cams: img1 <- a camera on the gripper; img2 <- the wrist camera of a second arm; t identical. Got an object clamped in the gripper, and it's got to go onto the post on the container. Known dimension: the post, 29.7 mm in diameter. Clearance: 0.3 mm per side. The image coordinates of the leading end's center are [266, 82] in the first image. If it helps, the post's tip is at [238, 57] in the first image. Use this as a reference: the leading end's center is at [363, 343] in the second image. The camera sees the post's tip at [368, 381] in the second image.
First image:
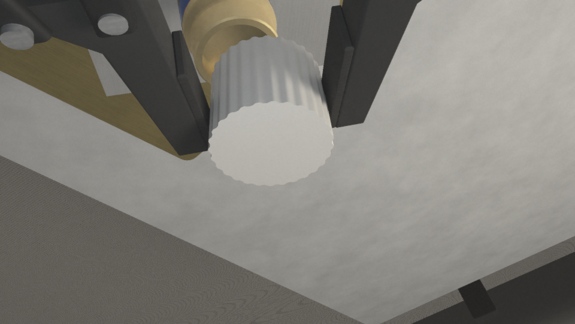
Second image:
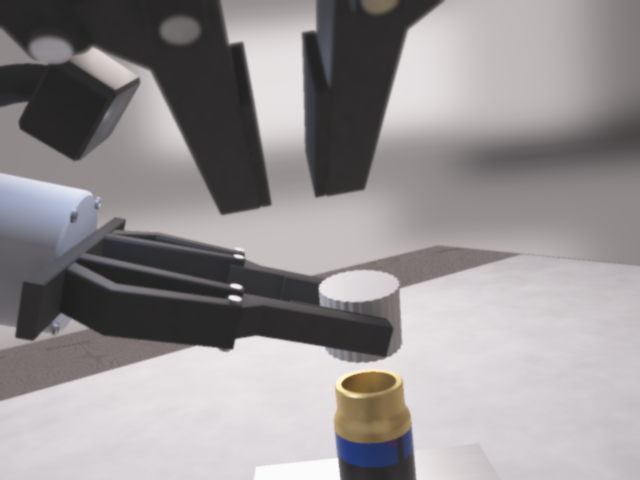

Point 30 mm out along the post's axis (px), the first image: [257, 117]
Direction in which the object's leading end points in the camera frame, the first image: [-0.08, -0.77, 0.64]
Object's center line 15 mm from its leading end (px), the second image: [360, 312]
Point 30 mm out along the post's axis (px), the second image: [362, 315]
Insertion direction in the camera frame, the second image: [0.10, 0.99, 0.13]
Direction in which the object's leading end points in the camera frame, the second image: [0.09, 0.95, 0.30]
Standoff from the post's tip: 15.5 mm
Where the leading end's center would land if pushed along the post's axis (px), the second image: [366, 376]
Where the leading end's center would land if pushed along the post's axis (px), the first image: [256, 54]

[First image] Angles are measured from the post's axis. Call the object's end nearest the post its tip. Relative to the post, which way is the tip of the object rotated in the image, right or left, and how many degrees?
Right, 10 degrees

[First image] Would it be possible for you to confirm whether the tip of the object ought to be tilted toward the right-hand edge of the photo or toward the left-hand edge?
It ought to be tilted toward the left-hand edge.

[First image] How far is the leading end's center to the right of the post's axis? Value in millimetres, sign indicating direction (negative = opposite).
6.0

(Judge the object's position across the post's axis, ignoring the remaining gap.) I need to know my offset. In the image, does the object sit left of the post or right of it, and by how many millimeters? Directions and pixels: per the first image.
Right of it, 6.0 mm
